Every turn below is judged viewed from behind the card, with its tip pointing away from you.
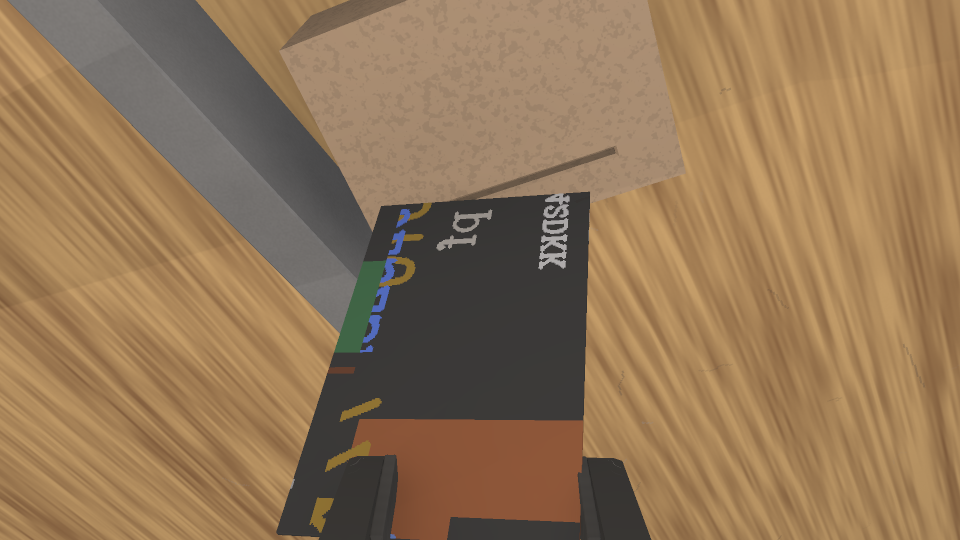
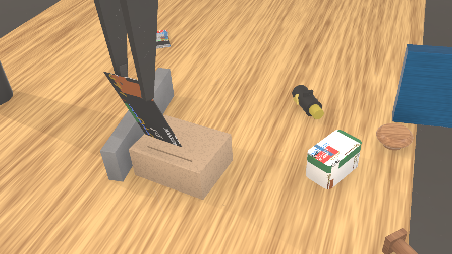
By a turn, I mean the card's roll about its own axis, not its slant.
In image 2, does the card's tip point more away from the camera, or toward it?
Away
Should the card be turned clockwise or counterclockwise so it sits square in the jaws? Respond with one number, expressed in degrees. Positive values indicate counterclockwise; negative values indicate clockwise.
-11.5
